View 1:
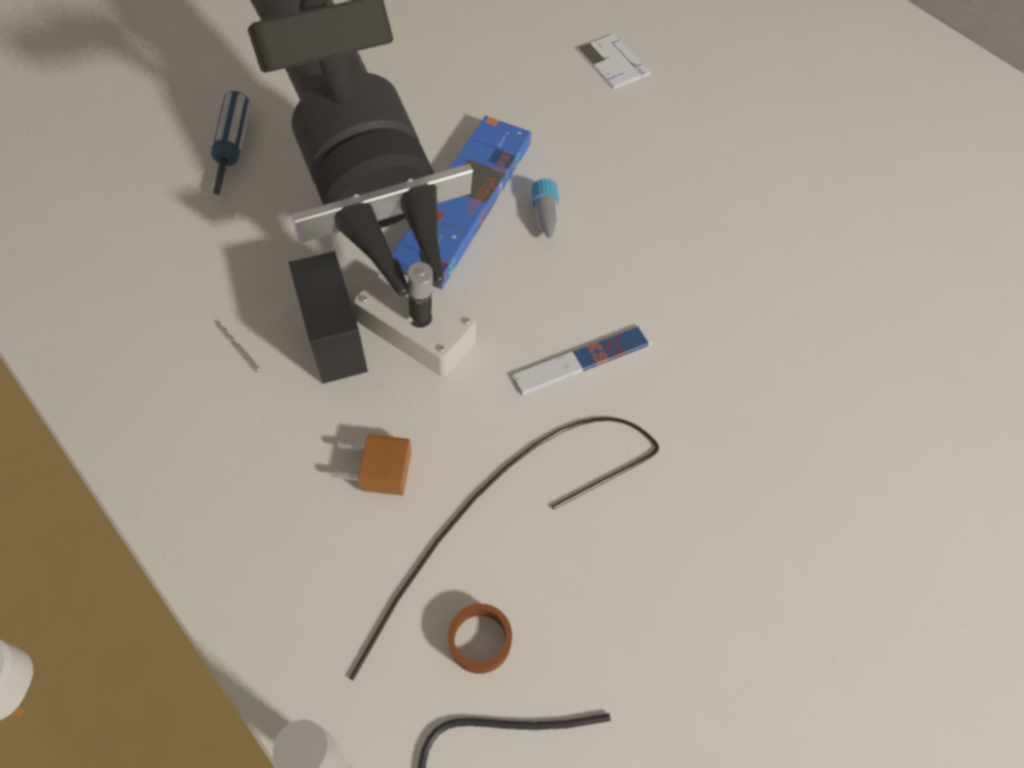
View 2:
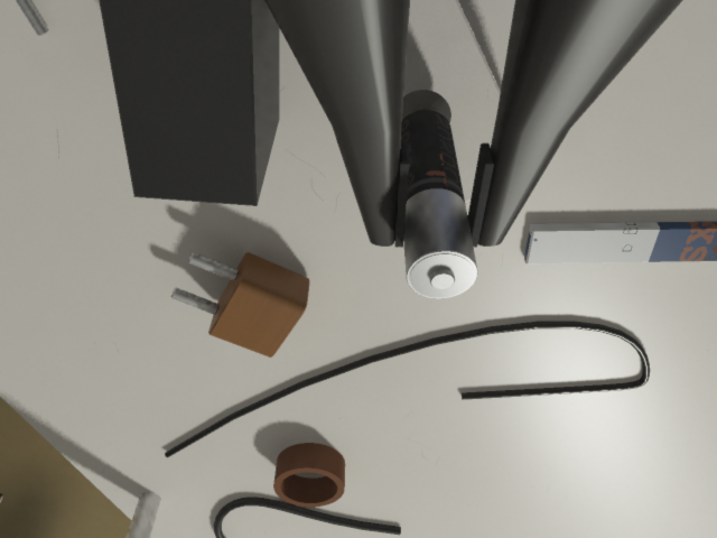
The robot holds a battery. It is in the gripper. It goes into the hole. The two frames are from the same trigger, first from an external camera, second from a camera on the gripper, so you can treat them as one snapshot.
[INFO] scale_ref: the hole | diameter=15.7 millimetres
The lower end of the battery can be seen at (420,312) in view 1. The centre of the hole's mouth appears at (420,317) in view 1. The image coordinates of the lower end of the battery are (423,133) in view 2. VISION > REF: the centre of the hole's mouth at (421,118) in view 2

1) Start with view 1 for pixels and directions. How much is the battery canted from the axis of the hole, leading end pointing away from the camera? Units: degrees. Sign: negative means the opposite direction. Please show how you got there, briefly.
If it were straight, the battery would be seen about 35° from end-on
It's seen about 27° from end-on
Its back end leans 35 - 27 = 8° closer to the camera, so its leading end points farther from the camera
=> 8
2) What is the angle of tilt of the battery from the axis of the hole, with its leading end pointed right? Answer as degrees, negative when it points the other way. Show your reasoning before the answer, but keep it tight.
Leading end at (420,312)
50 mm back along its center line: (420,272)
If it were straight, that would be at (415,263)
The difference has a component of 3.8 px right
At about 1.74 px/mm, that's 3.8 / 1.74 = 2.2 mm
Its back end leans asin(2.2 / 50) = 3° that way, so its leading end points left
=> -3
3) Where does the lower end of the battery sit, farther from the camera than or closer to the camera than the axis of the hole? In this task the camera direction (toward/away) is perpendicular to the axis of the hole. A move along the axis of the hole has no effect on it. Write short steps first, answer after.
View 1: leading end at (420,312), hole at (420,317)
View 2: leading end at (423,133), hole at (421,118)
Let g be the gap along the axis, d the offset away from view 1's camera, and s the offset to the right in view 1
s ≈ 0.2 mm
In view 1 it looks 3.3 mm out along the axis: 0.57 g + 0.82 d = 3.3
In view 2 it looks 3.8 mm out along the axis: 0.43 g - 0.79 d + 0.44 s = 3.8
Solving: g = 7.0 mm, d = -0.9 mm
=> Closer
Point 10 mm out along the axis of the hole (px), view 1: (419,308)
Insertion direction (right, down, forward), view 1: [-0.05, 0.49, 0.87]
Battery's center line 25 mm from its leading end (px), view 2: (431,195)
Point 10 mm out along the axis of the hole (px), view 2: (424,135)
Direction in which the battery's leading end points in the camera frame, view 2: [0.00, -0.72, 0.69]
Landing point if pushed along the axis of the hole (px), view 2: (421,121)
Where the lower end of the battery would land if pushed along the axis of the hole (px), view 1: (420,318)
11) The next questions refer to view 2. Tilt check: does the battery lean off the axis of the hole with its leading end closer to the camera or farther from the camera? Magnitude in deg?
8° closer
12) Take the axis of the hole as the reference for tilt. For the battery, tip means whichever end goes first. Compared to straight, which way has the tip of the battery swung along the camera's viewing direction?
Toward the camera
